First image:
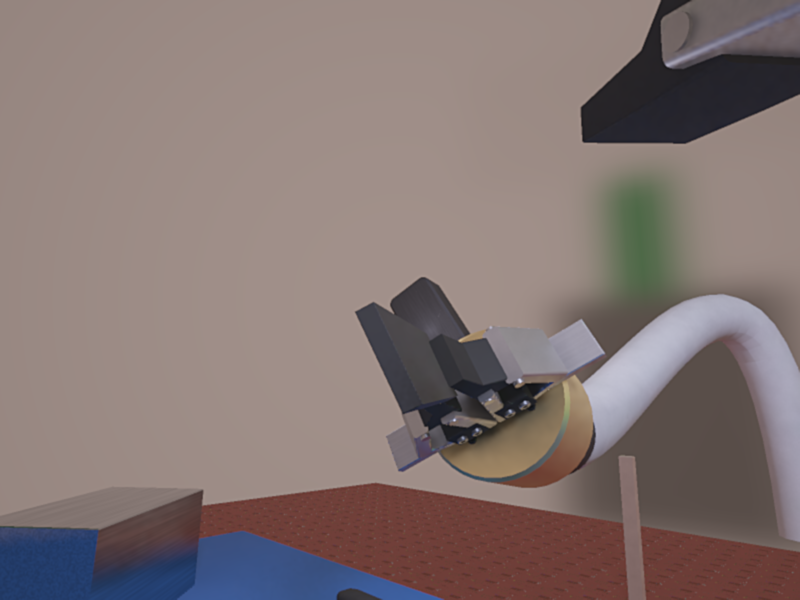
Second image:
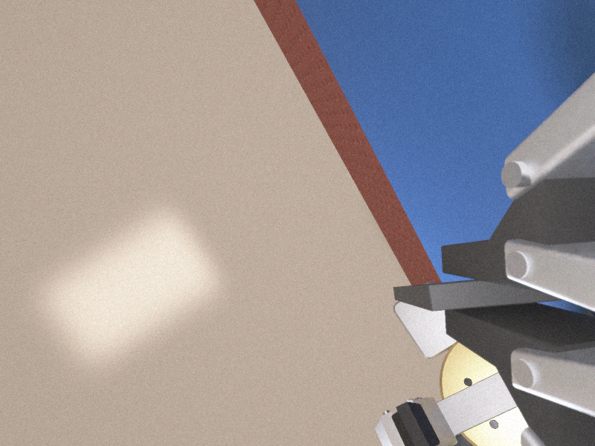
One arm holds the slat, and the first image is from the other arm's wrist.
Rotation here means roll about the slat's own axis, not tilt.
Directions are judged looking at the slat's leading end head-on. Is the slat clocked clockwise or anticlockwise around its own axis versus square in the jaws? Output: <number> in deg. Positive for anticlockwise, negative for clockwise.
-4
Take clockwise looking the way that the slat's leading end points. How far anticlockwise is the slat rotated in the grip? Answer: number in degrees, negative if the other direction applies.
4
